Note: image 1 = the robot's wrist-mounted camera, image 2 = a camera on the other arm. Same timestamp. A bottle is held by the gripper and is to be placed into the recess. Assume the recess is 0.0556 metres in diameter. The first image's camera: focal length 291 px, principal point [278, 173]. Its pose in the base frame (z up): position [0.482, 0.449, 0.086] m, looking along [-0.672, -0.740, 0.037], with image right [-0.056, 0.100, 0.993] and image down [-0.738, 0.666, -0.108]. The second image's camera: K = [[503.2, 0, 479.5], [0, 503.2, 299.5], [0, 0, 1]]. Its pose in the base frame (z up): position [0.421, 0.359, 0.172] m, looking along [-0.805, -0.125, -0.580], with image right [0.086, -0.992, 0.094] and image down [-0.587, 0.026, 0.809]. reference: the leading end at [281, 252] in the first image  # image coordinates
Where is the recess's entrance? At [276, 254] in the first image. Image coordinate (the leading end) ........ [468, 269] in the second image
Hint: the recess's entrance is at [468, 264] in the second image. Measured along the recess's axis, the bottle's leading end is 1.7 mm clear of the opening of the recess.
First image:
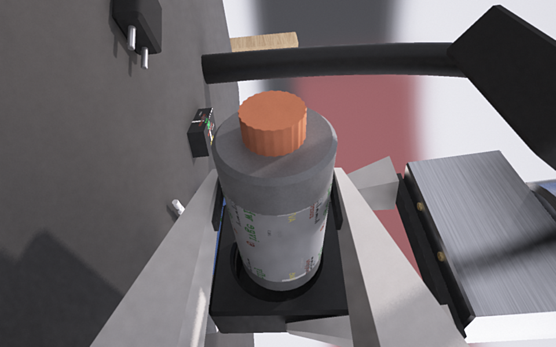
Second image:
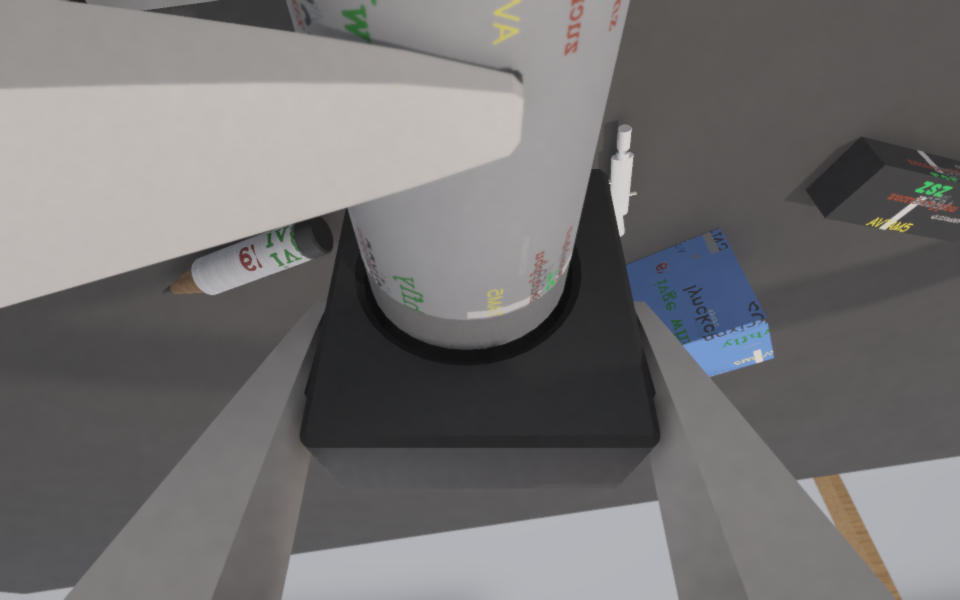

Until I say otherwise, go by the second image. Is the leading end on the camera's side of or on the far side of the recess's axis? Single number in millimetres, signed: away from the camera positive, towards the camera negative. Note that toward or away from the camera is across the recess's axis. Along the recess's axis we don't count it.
-3.1
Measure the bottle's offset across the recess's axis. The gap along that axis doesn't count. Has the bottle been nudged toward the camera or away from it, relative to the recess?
Toward it
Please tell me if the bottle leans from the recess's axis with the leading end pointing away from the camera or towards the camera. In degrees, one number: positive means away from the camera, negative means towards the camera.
-1
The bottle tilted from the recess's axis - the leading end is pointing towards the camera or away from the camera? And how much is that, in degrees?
Towards, 1°
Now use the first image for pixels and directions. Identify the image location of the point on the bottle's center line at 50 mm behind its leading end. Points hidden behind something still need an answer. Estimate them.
[278, 205]
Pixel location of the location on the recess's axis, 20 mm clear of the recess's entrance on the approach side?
[275, 238]
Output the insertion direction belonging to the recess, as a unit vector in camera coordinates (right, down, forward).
[0.02, 0.68, 0.73]
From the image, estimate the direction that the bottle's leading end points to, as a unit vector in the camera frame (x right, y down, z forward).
[0.04, 0.68, 0.73]
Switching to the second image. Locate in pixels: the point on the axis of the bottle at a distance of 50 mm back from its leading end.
[463, 92]
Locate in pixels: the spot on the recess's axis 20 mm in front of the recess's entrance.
[466, 210]
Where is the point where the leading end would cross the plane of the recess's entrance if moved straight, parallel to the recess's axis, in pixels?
[468, 273]
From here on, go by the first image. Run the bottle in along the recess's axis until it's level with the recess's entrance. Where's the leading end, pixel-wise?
[281, 253]
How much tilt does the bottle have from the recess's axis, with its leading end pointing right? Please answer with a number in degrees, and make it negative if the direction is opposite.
+1
